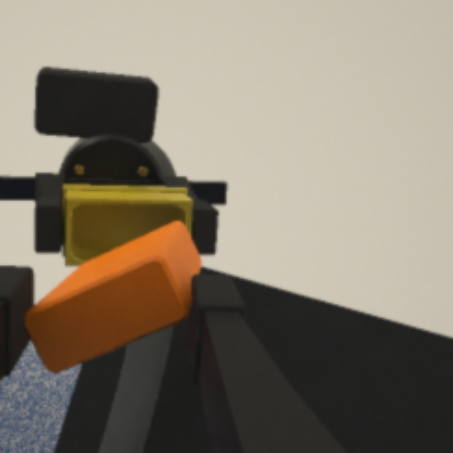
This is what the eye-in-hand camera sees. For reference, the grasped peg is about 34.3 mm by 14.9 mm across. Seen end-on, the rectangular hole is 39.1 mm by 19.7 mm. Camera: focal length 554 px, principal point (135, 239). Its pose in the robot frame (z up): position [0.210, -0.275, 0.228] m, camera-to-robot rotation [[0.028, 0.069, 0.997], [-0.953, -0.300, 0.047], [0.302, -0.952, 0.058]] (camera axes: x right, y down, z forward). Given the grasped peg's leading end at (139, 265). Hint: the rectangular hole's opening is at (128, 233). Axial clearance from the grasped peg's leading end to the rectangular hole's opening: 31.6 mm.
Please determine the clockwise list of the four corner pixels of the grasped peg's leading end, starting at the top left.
(80, 267), (180, 221), (200, 263), (100, 307)
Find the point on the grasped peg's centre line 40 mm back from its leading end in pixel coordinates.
(109, 307)
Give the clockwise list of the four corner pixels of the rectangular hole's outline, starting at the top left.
(71, 204), (186, 206), (183, 262), (71, 261)
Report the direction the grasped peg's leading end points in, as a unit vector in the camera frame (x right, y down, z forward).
[0.17, -0.19, 0.97]
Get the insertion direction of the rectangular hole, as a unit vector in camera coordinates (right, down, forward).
[-0.10, -0.22, 0.97]
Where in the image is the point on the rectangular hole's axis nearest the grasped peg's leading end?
(138, 257)
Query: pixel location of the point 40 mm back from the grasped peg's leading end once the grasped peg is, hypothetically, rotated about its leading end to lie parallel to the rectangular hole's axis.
(158, 314)
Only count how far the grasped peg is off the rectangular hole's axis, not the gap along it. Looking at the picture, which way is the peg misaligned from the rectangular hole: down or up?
Down
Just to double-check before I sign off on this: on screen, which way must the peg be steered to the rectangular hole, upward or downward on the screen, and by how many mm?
Upward, 2.5 mm
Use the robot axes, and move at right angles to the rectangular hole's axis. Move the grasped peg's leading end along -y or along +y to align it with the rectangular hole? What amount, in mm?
+y, 1.0 mm
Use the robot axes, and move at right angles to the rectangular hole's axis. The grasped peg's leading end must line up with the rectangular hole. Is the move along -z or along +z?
+z
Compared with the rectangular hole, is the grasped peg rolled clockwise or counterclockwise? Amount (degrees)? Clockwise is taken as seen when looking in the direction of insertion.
counterclockwise, 29°
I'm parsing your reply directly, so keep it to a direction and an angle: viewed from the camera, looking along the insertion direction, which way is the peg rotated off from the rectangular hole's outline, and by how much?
counterclockwise 29°
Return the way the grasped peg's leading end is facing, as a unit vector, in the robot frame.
[0.96, -0.06, 0.28]
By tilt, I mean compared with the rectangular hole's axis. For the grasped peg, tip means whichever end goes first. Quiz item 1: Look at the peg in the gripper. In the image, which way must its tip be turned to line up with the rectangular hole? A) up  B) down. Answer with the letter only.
A
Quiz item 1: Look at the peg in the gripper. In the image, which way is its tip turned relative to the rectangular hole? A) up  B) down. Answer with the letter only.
B
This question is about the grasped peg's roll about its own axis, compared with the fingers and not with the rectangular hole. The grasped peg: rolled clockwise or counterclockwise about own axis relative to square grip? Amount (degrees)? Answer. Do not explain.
counterclockwise, 28°
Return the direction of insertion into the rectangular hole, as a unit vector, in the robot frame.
[0.95, 0.21, 0.24]
